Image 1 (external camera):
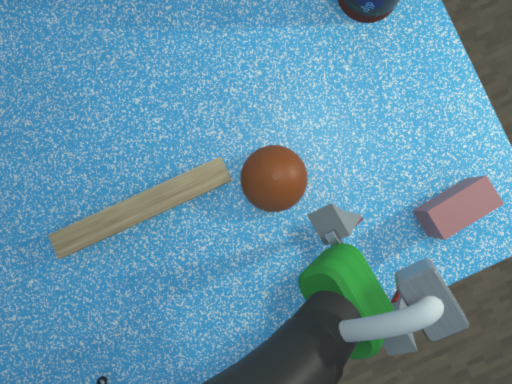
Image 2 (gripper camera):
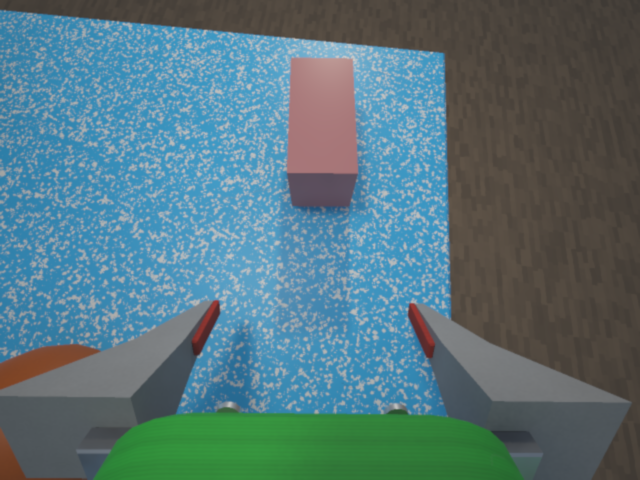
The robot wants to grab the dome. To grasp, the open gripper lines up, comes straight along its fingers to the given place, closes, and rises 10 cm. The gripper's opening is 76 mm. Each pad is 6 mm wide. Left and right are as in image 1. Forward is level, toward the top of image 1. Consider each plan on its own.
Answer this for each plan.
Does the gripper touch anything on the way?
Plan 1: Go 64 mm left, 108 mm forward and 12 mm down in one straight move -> No
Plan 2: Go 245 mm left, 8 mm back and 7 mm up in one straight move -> No
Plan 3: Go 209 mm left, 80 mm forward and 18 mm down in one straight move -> Yes
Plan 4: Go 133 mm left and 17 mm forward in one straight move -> No
